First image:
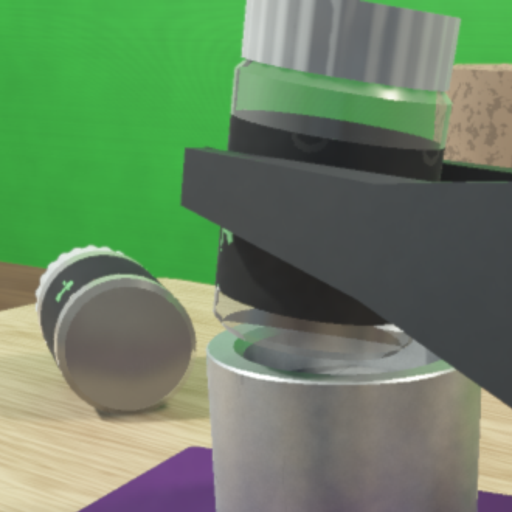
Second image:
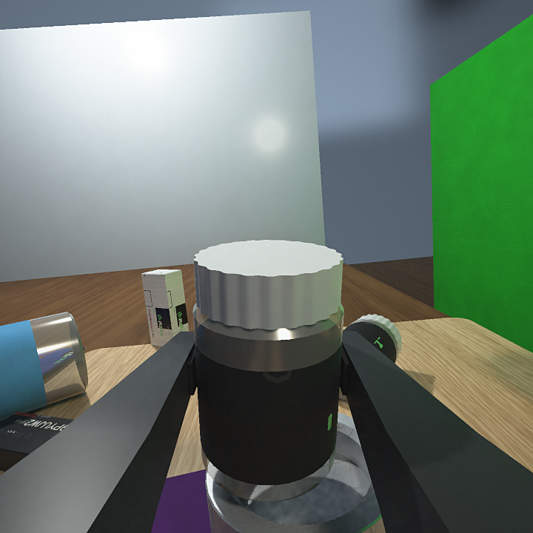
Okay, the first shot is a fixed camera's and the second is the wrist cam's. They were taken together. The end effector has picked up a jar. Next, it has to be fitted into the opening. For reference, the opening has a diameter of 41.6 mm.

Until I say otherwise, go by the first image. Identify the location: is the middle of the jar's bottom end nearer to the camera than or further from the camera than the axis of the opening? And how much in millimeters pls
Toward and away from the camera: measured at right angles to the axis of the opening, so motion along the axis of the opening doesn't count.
Nearer, 6.5 mm
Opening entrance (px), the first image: [345, 343]
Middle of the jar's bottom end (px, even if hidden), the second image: [268, 447]
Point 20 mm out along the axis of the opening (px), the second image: [294, 397]
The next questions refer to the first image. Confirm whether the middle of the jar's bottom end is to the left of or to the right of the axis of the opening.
Left
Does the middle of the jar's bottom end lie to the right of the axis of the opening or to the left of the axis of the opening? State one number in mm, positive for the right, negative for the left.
-6.4
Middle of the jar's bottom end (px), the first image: [312, 332]
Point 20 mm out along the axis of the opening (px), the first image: [343, 243]
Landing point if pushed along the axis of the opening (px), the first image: [313, 351]
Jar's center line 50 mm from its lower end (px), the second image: [268, 291]
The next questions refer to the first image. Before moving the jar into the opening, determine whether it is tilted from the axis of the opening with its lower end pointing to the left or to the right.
Left
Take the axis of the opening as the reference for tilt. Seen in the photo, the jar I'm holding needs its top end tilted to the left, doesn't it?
Yes
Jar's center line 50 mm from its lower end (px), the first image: [347, 61]
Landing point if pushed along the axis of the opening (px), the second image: [269, 459]
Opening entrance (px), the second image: [299, 459]
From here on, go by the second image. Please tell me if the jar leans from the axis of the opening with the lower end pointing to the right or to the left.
Left
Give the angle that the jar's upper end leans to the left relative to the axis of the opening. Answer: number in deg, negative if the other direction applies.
-4.9
